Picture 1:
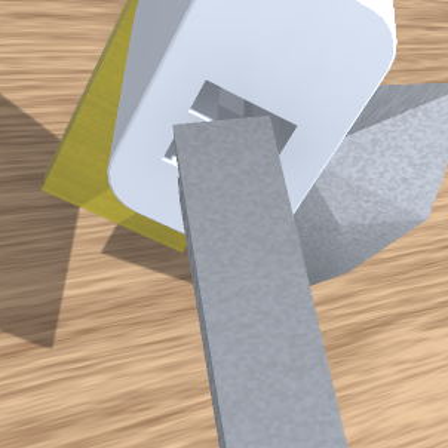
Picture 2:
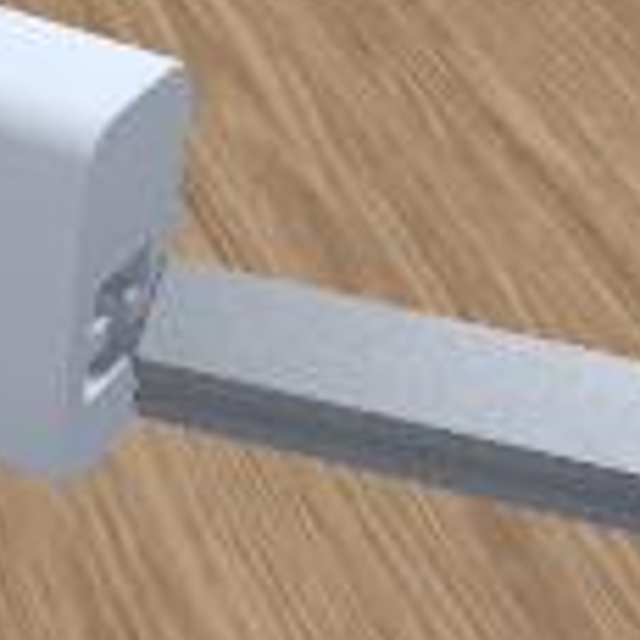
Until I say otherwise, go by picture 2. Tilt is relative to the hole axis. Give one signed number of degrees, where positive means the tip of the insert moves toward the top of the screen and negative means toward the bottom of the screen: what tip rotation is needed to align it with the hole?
6

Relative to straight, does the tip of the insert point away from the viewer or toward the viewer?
toward

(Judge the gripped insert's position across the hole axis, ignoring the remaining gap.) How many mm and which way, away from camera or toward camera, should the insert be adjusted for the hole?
1 mm away from the camera.

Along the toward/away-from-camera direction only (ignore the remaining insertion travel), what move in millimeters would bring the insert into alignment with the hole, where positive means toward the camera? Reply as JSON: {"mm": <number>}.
{"mm": -1}
